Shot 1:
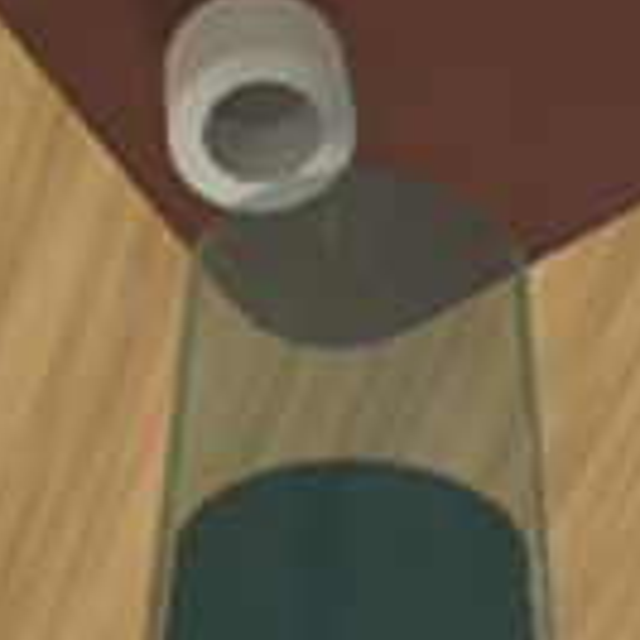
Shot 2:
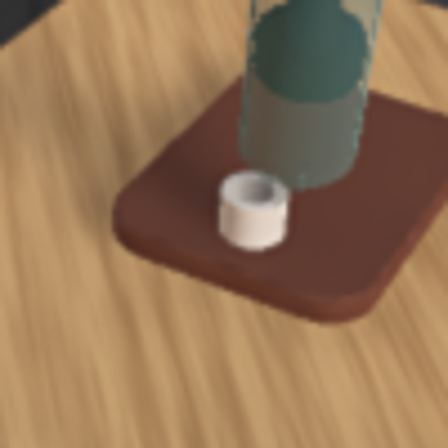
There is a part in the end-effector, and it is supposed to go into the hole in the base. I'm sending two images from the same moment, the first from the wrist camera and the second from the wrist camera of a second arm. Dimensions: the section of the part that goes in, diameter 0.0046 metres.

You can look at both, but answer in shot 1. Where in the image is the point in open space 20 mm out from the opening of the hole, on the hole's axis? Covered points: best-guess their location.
(287, 305)
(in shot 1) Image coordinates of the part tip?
(360, 178)
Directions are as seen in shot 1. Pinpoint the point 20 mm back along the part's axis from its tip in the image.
(355, 400)
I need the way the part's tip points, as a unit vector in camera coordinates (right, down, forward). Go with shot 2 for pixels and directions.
[-0.06, 0.58, 0.81]
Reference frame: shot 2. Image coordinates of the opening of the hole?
(255, 191)
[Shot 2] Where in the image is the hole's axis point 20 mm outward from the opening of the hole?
(263, 104)
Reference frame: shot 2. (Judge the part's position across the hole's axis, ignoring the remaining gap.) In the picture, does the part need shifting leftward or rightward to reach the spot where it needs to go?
It needs shifting leftward.
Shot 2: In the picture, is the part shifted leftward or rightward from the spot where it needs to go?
It's shifted rightward.
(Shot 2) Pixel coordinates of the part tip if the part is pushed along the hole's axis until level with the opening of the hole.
(291, 190)
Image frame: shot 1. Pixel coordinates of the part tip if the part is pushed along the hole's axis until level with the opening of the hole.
(357, 165)
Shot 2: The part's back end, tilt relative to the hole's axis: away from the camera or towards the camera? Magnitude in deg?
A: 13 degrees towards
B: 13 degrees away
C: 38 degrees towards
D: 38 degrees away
A
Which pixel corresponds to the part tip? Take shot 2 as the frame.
(292, 184)
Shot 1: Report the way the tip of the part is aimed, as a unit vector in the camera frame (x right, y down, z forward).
[0.02, -0.66, 0.75]
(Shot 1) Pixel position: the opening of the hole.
(263, 132)
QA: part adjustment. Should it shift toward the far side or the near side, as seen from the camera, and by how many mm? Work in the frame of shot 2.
Near side, 1.5 mm
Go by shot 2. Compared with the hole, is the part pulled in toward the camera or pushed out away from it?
Pushed out
